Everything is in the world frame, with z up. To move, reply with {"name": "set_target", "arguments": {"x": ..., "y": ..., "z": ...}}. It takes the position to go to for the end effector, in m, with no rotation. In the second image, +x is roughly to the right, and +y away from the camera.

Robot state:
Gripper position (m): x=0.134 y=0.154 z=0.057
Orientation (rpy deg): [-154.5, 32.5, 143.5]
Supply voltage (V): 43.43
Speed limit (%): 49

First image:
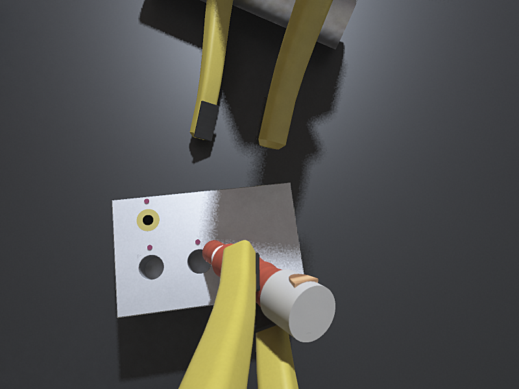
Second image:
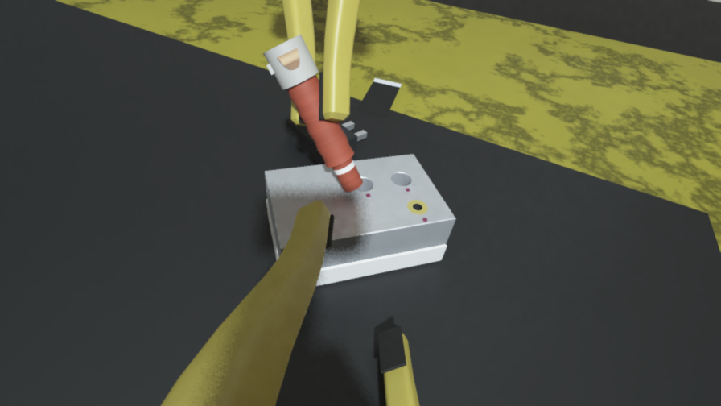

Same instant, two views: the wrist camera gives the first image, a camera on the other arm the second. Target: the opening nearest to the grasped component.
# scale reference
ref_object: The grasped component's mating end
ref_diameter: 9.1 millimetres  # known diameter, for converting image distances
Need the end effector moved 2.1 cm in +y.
{"name": "set_target", "arguments": {"x": 0.134, "y": 0.175, "z": 0.057}}
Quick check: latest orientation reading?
[-154.5, 32.5, 143.5]
